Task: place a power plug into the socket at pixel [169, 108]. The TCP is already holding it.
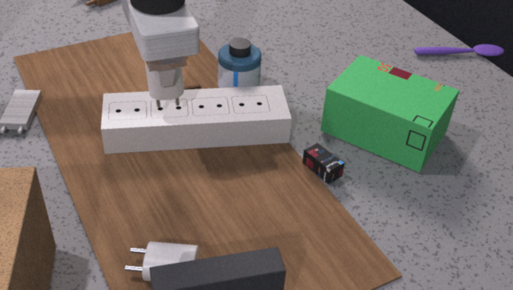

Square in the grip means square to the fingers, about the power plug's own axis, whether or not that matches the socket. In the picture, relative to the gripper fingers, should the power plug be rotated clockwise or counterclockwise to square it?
It should be rotated counterclockwise.
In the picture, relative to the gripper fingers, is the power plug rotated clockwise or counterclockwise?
It's rotated clockwise.
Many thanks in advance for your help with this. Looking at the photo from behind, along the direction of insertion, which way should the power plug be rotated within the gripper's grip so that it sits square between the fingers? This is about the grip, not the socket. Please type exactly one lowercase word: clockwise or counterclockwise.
counterclockwise
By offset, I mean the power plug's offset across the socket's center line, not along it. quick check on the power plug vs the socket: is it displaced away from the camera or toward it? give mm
toward the camera, 15.1 mm
